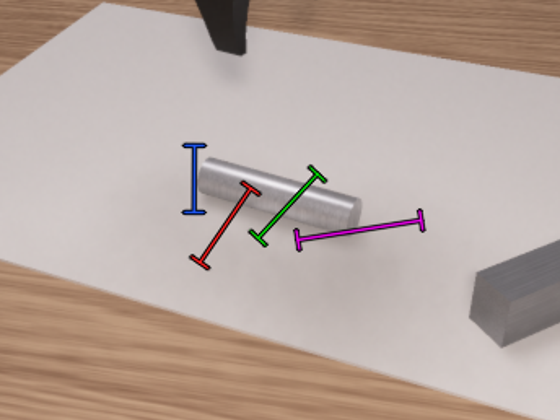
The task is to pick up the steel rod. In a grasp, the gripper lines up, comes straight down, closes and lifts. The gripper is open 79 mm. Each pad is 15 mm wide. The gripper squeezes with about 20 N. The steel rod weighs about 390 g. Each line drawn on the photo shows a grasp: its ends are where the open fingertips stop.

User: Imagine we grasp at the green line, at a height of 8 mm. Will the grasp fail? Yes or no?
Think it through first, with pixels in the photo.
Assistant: Open fingertips: (258, 238) and (317, 174)
Way in: clear.
The fingers overlap it by 17 mm from their tips.
Width at the pads: 24 mm
Once gripped, the pads press on it head-on.
Weight: about 390 g
Center of mass: (277, 195), 8 mm horizontally from the middle of where it's gripped
The pads can hold that.
Answer: No
